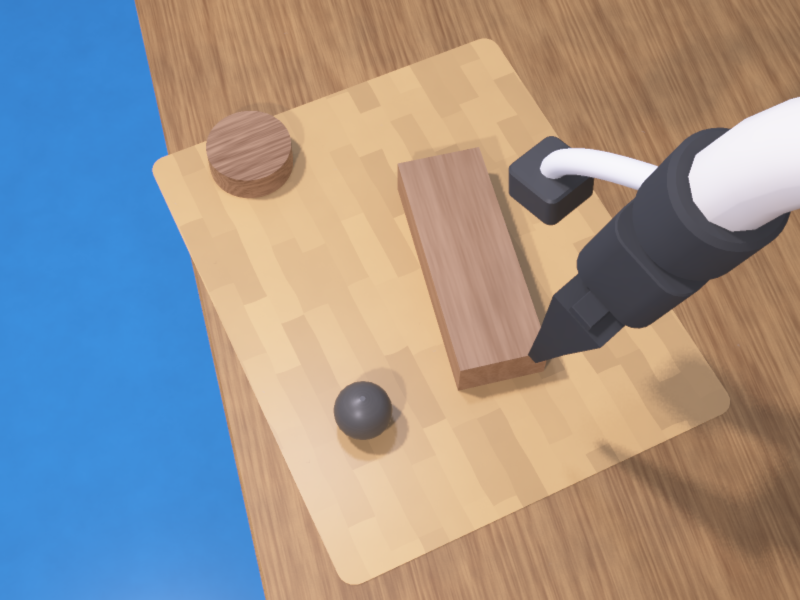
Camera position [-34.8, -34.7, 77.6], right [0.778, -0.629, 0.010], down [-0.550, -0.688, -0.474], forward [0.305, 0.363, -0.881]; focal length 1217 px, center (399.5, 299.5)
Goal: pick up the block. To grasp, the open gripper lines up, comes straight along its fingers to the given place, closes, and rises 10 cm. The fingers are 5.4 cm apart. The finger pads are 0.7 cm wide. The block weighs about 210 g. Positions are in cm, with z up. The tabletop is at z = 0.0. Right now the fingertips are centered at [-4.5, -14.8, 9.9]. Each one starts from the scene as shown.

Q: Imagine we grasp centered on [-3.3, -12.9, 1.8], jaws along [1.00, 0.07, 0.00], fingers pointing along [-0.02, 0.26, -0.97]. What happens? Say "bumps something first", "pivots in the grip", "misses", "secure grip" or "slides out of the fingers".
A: slides out of the fingers

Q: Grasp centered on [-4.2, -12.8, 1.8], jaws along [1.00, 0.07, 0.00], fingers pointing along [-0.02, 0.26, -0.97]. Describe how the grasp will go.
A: It slips out as the fingers close.
